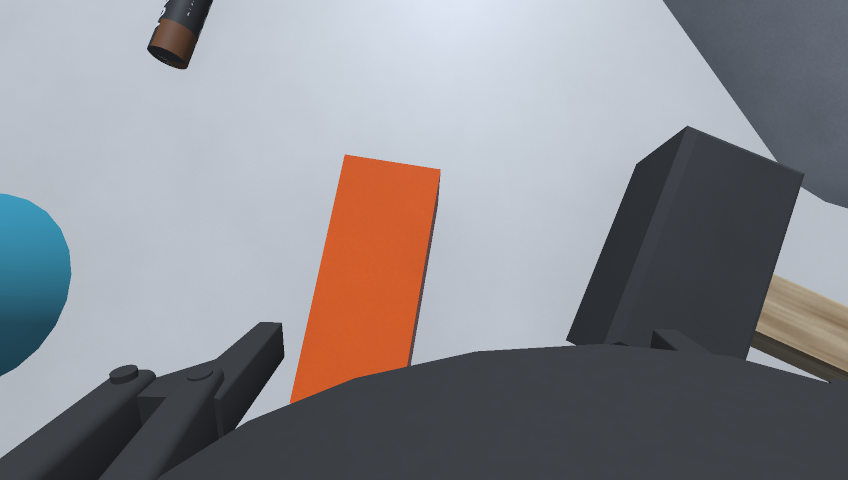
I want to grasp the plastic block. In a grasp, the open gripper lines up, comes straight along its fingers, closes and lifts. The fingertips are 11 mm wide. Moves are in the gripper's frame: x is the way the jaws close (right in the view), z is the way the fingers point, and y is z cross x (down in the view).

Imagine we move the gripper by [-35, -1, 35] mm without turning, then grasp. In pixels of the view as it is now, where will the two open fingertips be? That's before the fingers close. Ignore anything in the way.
[220, 288] and [497, 292]

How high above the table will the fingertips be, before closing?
24 mm

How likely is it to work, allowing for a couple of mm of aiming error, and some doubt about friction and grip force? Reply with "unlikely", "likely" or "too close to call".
likely

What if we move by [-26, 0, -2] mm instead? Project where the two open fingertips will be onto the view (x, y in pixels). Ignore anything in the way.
[184, 342] and [555, 349]
